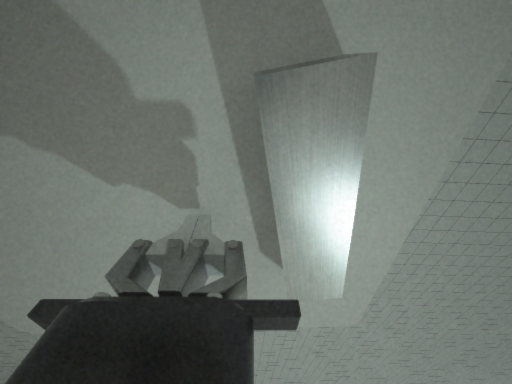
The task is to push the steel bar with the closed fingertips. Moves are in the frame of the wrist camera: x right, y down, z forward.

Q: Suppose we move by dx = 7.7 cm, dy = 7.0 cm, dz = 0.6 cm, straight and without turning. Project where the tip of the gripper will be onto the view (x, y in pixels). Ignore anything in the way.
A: (334, 341)

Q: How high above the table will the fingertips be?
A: 4.6 cm

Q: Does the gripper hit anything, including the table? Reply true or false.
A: false

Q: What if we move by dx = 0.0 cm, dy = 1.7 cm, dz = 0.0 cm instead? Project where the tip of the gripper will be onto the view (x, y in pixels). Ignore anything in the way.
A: (201, 255)

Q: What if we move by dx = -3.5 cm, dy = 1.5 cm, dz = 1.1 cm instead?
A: (149, 245)

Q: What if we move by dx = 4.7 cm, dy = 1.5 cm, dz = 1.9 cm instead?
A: (280, 242)

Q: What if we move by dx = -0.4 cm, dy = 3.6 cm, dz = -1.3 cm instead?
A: (186, 302)

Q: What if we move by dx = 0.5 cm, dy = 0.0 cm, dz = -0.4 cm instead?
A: (208, 226)
